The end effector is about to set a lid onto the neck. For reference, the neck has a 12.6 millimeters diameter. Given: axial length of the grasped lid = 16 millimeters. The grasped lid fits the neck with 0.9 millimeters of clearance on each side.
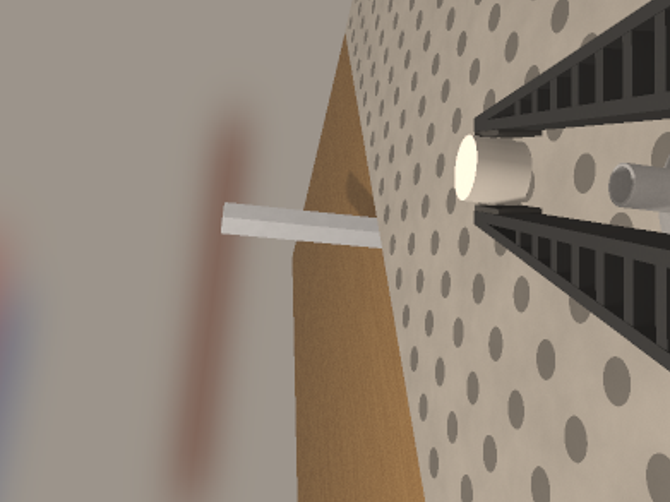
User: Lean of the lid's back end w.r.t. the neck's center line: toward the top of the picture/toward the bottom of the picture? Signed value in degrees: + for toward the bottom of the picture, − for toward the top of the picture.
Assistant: 0
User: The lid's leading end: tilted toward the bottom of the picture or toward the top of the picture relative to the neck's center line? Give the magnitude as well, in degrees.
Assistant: 0°
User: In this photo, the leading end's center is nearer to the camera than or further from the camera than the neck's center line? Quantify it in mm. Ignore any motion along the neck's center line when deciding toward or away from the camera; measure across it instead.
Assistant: 9 mm further
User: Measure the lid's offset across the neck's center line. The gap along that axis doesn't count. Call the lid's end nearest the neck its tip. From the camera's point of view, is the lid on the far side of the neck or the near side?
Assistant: The far side
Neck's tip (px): [620, 184]
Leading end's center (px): [518, 174]
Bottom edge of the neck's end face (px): [618, 206]
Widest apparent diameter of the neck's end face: 45 px
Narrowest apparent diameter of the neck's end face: 26 px
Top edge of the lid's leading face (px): [522, 141]
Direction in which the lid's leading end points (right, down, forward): [0.97, 0.12, 0.19]
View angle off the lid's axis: 67°
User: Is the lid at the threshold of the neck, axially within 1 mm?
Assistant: No
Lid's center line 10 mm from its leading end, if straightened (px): [485, 169]
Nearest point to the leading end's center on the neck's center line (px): [533, 173]
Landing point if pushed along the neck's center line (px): [602, 184]
